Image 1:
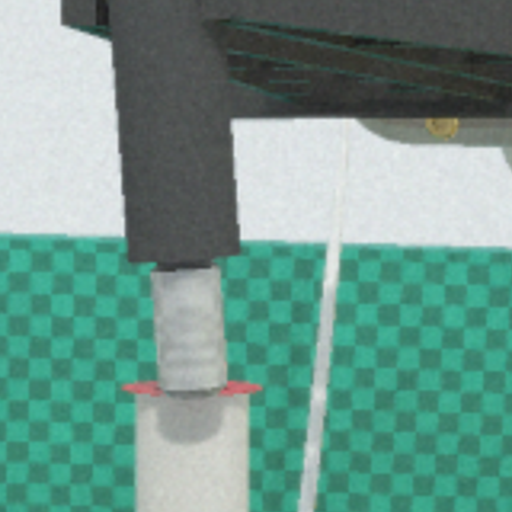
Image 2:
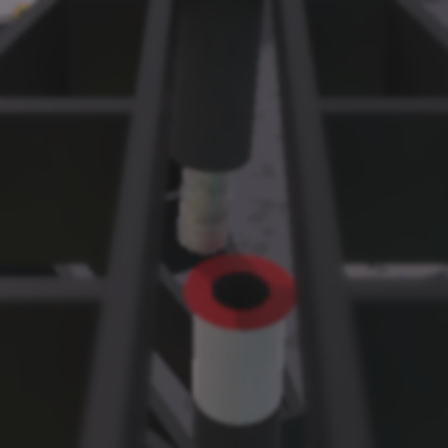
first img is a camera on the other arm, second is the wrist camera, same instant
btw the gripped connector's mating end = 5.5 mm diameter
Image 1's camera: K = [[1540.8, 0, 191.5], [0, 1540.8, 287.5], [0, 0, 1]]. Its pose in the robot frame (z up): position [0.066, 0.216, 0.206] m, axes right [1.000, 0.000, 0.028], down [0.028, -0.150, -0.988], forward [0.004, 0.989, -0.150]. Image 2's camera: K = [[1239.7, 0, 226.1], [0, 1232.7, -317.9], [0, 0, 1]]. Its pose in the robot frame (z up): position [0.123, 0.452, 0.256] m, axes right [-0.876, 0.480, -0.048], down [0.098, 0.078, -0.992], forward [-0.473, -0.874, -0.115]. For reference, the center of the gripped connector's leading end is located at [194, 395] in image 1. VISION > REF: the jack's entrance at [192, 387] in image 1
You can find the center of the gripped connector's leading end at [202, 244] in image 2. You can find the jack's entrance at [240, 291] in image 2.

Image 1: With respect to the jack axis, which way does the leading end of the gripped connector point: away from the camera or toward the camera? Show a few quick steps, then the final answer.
If it were straight, the gripped connector would be seen about 83° from end-on
It's seen about 82° from end-on
Its tail end leans 83 - 82 = 1° toward the camera, so its leading end points away from the camera
Answer: Away

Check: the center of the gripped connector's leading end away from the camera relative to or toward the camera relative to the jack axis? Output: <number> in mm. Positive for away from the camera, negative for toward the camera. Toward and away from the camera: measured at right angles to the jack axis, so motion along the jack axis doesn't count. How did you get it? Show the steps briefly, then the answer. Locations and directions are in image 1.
Image 1: leading end at [194, 395], jack at [192, 387]
Image 2: leading end at [202, 244], jack at [240, 291]
Let g be the gap along the axis, d the offset away from image 1's camera, and s the offset to the right in image 1
s ≈ 0.2 mm
In image 1 it looks -0.6 mm out along the axis: 0.99 g + 0.11 d = -0.6
In image 2 it looks 4.5 mm out along the axis: 0.79 g - 0.52 d - 0.31 s = 4.5
Solving: g = 0.3 mm, d = -8.3 mm
Answer: -8.3
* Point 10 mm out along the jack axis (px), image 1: [192, 270]
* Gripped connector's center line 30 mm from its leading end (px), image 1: [166, 16]
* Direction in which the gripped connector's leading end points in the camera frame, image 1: [0.07, 0.99, 0.07]
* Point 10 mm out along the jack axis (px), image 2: [243, 205]
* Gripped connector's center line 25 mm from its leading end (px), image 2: [219, 30]
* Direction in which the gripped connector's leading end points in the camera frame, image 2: [-0.08, 0.99, 0.14]
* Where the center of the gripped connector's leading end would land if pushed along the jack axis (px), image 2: [202, 246]
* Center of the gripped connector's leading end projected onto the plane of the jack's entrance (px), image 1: [194, 399]

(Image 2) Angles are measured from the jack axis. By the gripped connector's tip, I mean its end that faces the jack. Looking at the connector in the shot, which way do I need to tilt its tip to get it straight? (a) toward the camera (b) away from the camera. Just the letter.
b

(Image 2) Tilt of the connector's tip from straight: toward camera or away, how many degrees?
Toward, 3°
